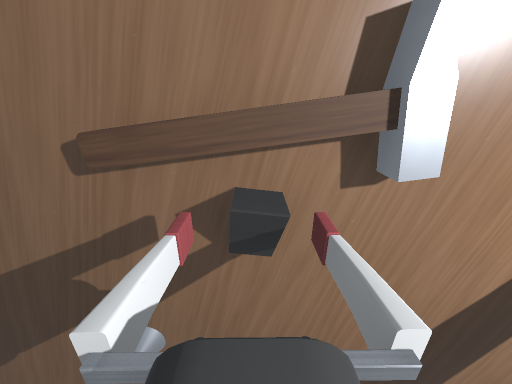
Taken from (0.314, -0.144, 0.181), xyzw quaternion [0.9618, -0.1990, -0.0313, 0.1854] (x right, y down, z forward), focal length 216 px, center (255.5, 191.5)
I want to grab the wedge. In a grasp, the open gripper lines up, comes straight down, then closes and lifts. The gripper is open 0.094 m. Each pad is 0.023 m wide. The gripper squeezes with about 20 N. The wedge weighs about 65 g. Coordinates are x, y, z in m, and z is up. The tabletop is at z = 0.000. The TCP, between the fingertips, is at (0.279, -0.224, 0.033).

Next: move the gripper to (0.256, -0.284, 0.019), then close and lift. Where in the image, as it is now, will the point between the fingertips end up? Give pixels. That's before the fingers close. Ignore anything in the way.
(255, 276)

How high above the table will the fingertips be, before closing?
0.019 m

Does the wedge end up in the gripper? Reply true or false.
false

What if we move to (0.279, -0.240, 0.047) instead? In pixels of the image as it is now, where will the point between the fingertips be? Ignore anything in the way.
(261, 252)

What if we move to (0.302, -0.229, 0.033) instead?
(282, 221)

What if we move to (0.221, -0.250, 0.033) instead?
(203, 274)
